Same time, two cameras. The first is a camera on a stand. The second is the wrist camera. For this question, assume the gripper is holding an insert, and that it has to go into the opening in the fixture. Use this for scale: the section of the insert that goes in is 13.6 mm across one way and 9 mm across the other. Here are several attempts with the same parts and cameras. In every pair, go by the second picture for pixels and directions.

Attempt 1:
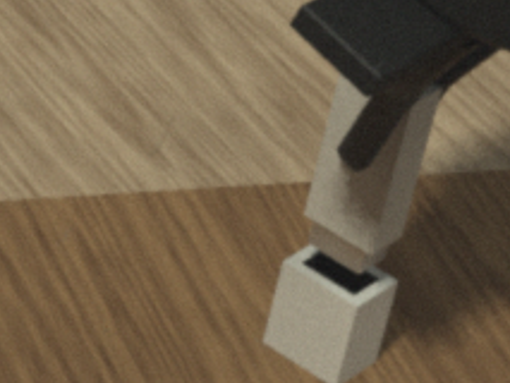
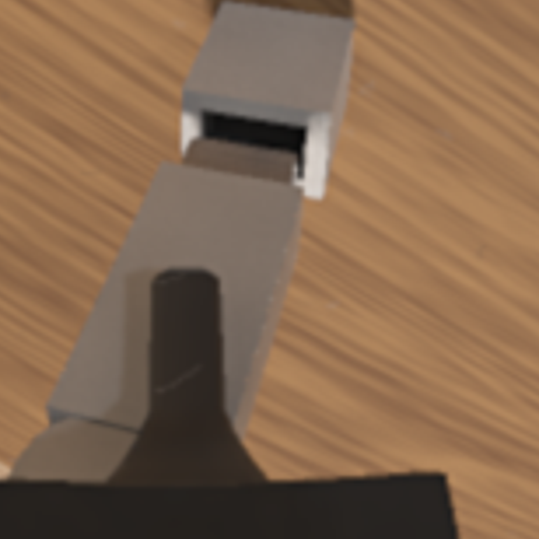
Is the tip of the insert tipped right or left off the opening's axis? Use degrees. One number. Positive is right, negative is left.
0.0
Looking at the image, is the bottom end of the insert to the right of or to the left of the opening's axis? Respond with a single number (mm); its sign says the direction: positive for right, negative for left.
0
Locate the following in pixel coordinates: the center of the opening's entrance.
[253, 145]

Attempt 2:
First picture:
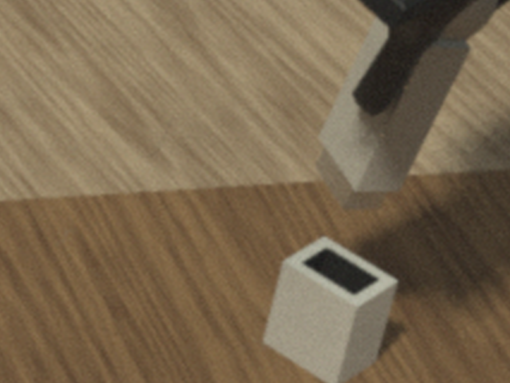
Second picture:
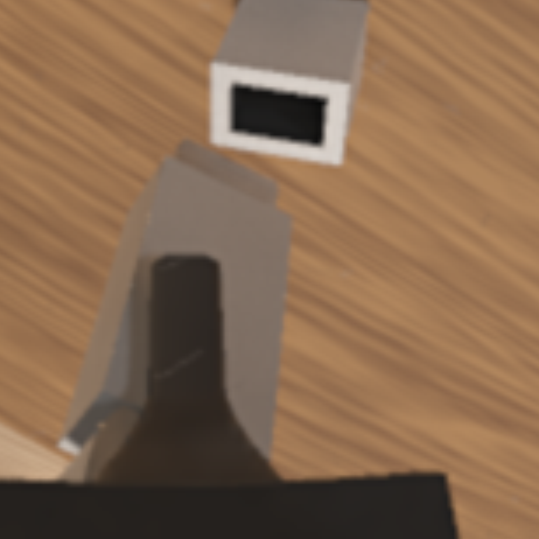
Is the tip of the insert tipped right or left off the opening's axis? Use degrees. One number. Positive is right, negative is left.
-6.6
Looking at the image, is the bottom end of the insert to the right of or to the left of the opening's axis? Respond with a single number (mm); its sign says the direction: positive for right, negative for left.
-5
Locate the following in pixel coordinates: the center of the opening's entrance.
[277, 115]
